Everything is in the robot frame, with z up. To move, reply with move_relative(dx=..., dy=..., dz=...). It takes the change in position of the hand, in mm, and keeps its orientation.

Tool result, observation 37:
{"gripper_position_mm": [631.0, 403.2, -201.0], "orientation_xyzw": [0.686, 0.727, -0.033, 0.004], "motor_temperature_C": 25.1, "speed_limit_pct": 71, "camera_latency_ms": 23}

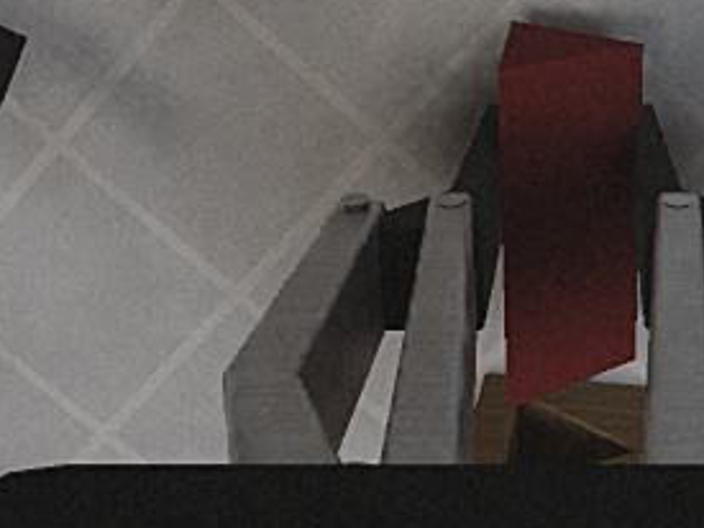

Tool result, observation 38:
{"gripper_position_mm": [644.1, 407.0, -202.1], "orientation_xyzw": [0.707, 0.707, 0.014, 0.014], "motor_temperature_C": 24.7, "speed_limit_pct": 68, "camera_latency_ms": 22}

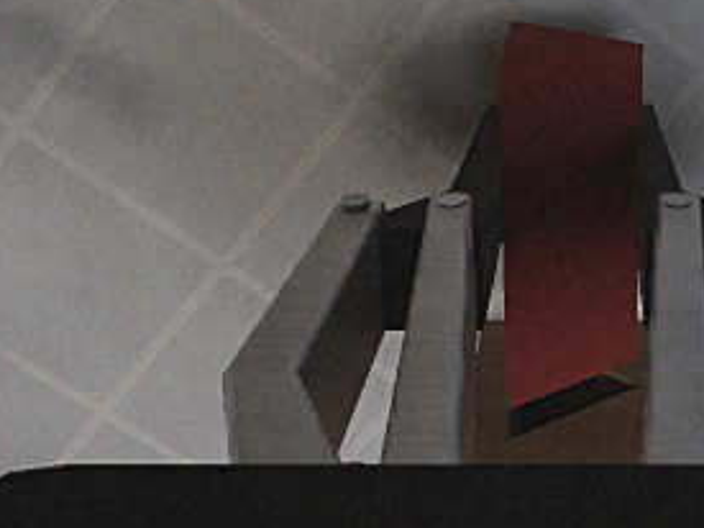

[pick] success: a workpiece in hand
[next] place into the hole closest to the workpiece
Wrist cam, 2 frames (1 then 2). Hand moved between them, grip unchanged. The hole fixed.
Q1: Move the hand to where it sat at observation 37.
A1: move_relative(dx=-13.1, dy=-3.8, dz=1.1)
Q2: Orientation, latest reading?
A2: [0.707, 0.707, 0.014, 0.014]
